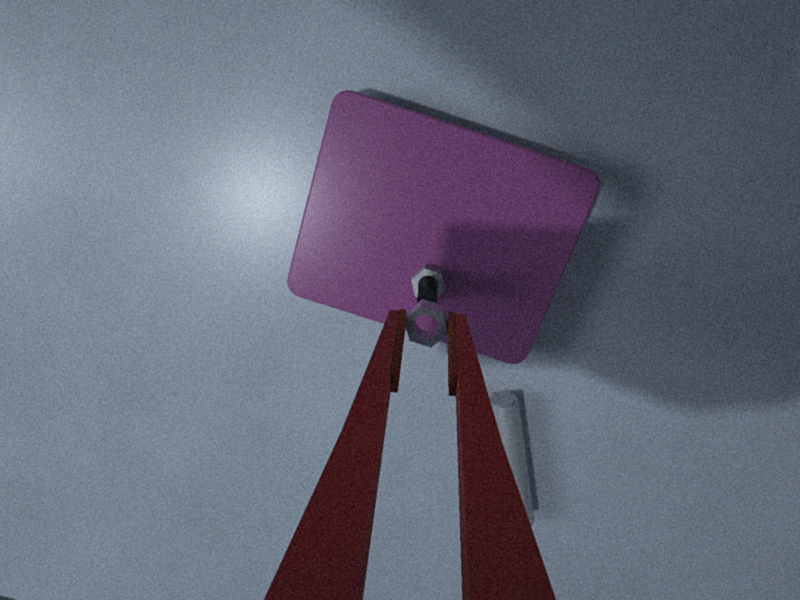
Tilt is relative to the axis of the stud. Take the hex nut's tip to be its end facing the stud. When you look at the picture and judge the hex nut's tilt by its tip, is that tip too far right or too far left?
The tip is too far right.

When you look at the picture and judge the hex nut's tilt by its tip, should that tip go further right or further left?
The tip should go further left.

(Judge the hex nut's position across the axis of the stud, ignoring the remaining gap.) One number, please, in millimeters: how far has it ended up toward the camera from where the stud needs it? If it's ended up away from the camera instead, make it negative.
+0.9 mm

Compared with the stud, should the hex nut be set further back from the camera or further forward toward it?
Further back

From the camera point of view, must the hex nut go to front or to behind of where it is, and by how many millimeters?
To behind, 0.9 mm

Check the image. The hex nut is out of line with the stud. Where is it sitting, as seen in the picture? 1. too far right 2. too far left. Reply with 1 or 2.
1

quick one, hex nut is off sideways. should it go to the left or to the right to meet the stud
to the left

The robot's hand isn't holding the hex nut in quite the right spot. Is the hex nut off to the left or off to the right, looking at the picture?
It's off to the right.
